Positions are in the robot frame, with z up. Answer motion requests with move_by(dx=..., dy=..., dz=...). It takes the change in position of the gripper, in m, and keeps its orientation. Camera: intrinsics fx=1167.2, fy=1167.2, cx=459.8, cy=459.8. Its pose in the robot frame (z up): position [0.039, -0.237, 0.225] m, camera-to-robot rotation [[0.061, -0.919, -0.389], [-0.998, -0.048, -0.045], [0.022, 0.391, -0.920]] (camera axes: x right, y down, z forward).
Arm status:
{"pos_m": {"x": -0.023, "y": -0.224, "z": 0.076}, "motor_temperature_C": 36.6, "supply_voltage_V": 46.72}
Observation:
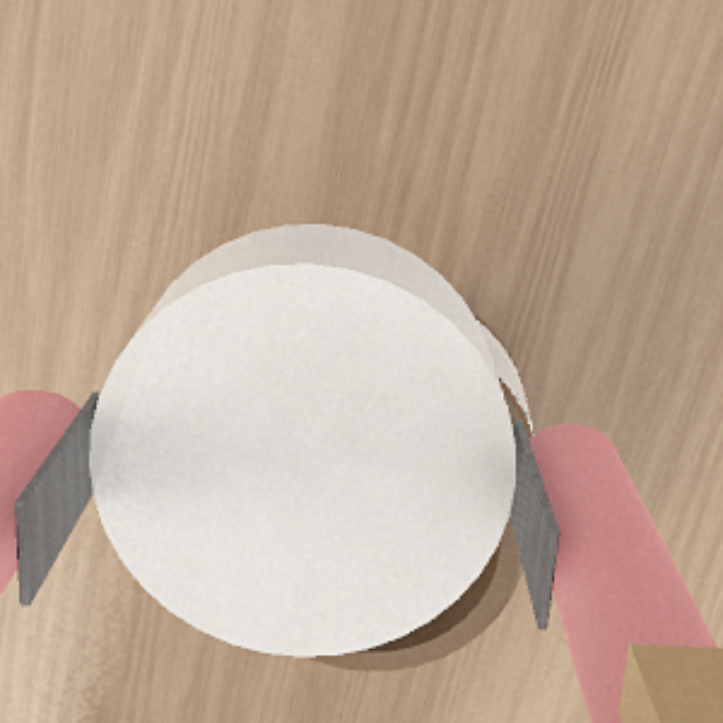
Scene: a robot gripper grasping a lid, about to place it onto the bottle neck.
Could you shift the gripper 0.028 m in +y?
move_by(dx=0.000, dy=0.028, dz=0.000)
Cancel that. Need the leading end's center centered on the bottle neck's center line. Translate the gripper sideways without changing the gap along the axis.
move_by(dx=-0.024, dy=-0.009, dz=0.000)
